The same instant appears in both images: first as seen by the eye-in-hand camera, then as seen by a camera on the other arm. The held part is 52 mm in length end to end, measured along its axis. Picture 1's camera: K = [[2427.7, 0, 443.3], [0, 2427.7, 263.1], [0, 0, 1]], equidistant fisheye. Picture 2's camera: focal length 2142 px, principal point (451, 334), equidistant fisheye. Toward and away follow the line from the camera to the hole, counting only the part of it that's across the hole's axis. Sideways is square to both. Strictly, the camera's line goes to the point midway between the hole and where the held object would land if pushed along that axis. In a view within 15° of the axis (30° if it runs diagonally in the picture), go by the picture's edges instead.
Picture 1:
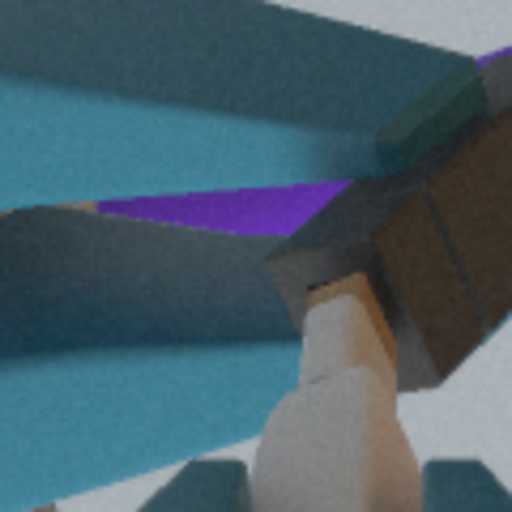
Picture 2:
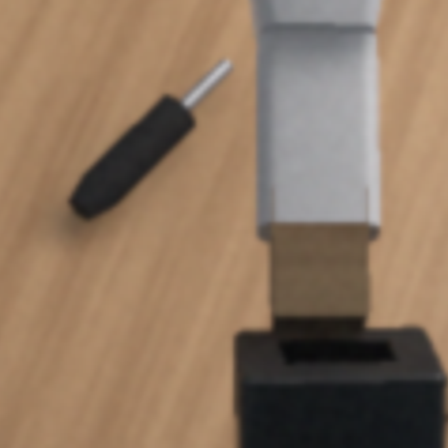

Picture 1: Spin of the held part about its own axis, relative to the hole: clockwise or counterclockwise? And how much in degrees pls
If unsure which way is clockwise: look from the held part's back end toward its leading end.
clockwise, 1°
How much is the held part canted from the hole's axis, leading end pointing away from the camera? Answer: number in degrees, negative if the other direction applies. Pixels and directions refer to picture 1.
30
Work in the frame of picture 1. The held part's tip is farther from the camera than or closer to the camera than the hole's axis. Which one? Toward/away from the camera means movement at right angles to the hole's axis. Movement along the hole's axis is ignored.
closer
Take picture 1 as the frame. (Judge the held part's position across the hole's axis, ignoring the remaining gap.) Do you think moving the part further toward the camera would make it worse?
Yes
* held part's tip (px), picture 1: (353, 317)
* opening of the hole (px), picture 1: (349, 323)
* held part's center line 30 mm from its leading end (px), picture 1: (344, 464)
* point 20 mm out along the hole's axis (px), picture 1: (223, 444)
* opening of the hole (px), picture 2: (337, 350)
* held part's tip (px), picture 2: (319, 324)
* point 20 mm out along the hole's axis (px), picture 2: (338, 91)
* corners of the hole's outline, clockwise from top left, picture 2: (280, 340), (387, 338), (396, 361), (284, 363)
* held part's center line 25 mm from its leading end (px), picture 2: (316, 26)
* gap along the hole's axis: 2 mm
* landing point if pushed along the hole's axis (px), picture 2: (319, 343)
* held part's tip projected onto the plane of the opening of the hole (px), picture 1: (362, 308)
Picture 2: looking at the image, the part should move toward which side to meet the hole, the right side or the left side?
the right side
